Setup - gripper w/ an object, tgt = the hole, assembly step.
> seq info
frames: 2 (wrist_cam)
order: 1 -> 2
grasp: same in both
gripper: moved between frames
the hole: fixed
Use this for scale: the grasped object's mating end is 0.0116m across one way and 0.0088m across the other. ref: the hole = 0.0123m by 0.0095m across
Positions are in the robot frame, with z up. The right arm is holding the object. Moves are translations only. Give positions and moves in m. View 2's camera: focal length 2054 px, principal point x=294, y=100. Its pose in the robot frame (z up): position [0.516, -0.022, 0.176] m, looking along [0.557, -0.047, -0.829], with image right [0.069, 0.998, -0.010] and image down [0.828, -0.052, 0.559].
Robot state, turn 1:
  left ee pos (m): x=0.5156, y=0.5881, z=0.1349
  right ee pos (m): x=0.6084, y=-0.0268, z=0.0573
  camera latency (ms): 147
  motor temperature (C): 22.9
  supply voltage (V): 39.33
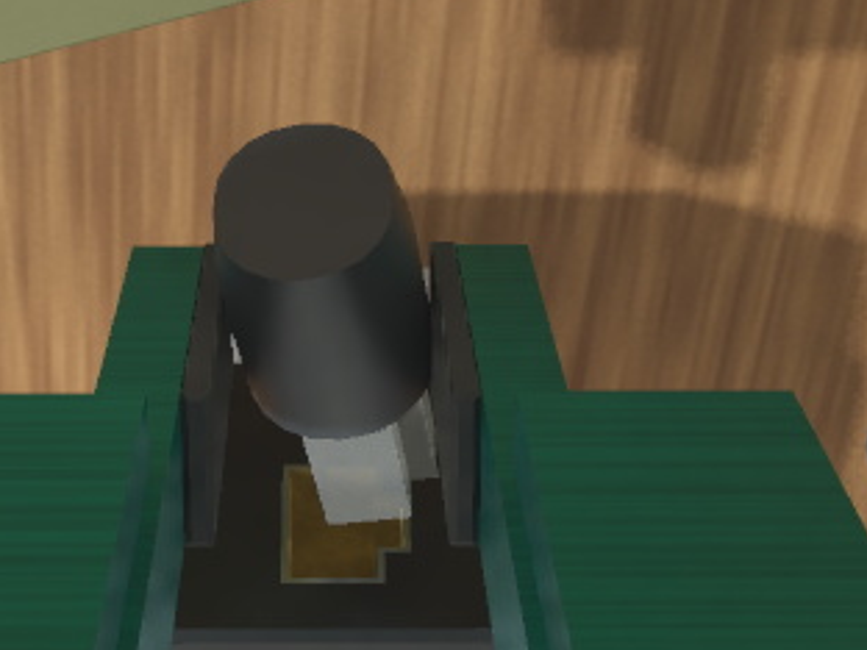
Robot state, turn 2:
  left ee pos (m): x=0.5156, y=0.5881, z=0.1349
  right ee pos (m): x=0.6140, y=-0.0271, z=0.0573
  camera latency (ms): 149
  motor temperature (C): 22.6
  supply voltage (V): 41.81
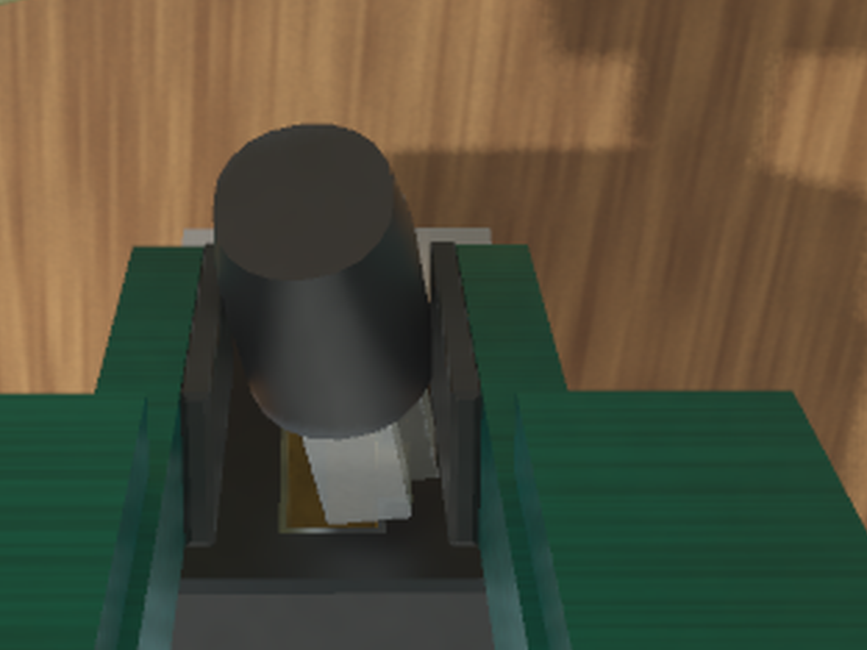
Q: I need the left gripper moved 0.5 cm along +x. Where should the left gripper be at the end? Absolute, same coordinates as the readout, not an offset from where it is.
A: x=0.5206, y=0.5881, z=0.1349
